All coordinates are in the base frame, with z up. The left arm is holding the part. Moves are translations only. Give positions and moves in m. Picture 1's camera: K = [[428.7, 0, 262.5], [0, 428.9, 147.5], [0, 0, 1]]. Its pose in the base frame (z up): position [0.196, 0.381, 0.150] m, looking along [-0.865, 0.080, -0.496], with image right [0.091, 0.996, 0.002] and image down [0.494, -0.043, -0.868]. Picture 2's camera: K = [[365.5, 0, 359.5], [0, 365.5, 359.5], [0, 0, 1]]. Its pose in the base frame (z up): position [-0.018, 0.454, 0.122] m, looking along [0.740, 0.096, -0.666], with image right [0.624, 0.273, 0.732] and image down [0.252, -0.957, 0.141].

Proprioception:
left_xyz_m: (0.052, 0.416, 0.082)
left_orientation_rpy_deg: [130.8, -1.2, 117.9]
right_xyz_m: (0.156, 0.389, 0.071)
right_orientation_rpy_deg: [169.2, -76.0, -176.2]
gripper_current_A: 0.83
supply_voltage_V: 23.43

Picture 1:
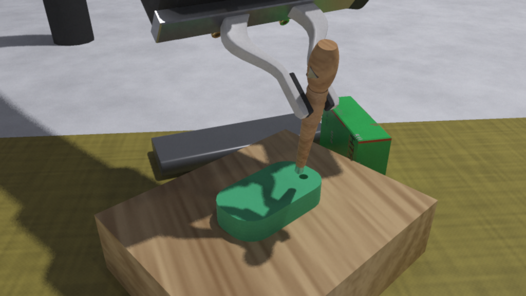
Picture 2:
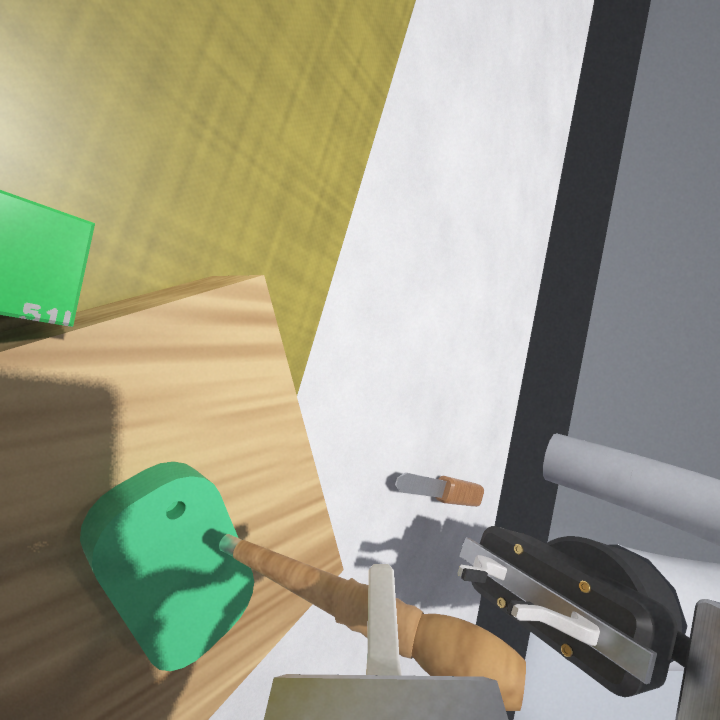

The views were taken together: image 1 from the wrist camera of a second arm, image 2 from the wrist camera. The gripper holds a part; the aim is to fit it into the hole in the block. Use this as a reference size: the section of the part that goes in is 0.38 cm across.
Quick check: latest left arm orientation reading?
[130.8, -1.2, 117.9]
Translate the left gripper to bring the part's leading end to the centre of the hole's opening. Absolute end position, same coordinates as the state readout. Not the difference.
(0.043, 0.420, 0.073)
